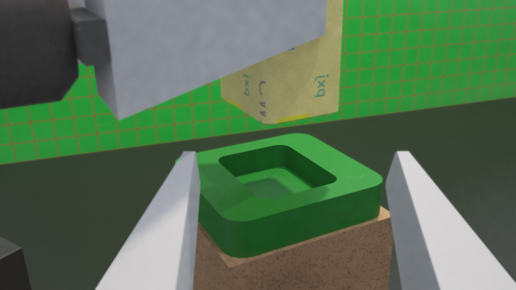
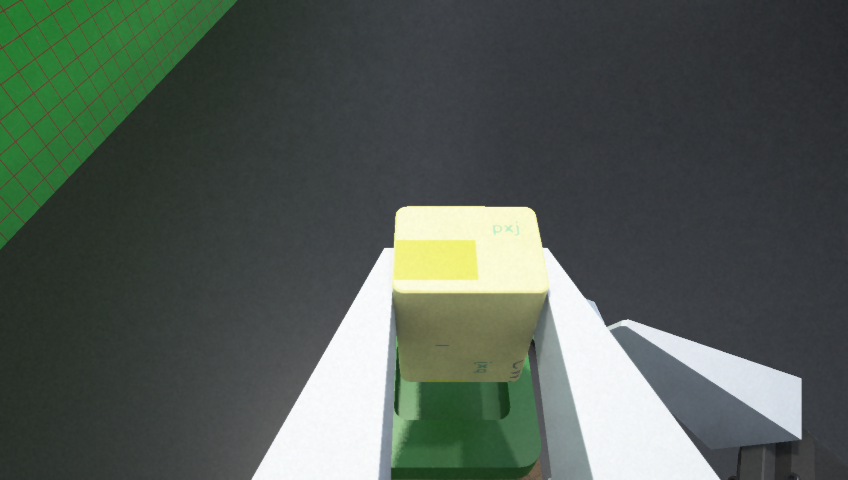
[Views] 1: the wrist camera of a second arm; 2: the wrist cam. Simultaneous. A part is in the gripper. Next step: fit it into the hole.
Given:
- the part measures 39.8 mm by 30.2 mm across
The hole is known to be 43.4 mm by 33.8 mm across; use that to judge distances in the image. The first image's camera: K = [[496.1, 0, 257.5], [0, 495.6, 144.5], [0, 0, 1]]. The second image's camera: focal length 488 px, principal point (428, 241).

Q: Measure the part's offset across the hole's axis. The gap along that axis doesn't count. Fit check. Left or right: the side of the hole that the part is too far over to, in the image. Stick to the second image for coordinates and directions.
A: Right
